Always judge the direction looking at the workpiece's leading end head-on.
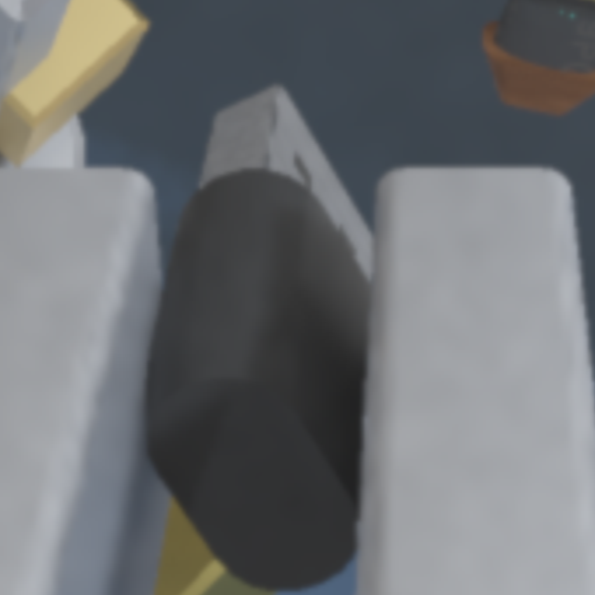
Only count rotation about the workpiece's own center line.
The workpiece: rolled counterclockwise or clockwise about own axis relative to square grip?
clockwise
